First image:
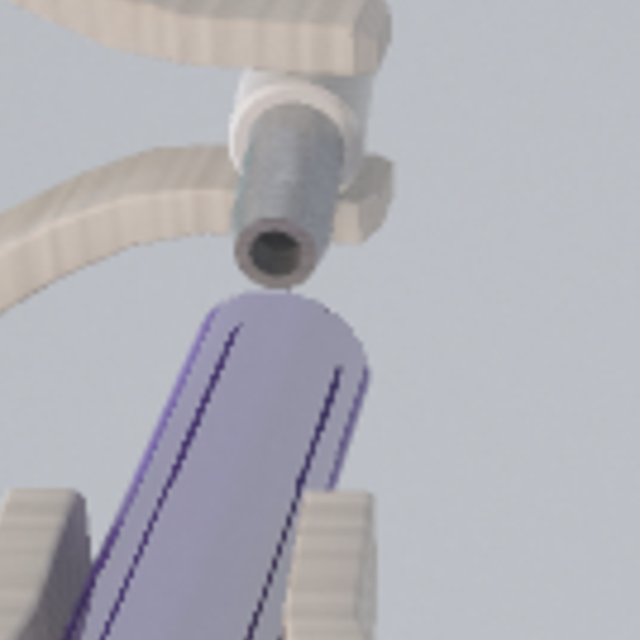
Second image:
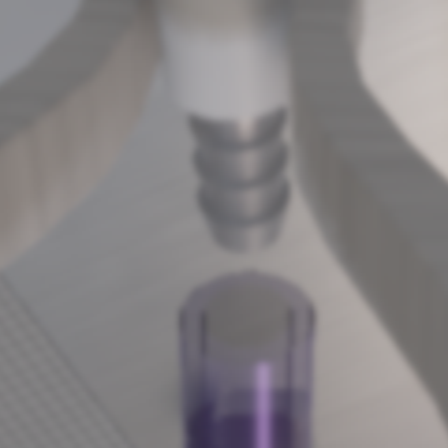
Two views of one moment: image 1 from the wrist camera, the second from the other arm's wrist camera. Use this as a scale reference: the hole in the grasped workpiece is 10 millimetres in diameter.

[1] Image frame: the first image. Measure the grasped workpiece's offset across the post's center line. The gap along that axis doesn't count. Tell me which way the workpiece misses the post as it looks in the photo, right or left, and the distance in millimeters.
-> Right, 2.2 millimeters
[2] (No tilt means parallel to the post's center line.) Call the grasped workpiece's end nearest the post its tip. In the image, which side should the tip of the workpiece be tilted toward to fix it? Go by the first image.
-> Left
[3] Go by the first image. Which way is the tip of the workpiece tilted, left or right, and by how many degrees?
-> Right, 7 degrees
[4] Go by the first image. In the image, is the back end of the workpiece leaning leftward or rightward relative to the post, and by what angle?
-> Leftward, 7°
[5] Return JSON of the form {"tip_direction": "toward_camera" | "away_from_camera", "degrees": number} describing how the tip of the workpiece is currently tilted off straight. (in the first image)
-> {"tip_direction": "toward_camera", "degrees": 3}
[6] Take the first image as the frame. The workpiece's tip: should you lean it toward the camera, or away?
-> away
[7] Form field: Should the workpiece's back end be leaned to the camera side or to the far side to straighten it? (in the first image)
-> The back end should be leaned 3° to the camera side.
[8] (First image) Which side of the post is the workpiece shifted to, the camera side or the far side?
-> The far side, 0.7 mm.
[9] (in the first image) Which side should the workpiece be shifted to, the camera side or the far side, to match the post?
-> The camera side, 0.7 mm.
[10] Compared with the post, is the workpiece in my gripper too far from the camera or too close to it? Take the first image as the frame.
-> It's too far from the camera.
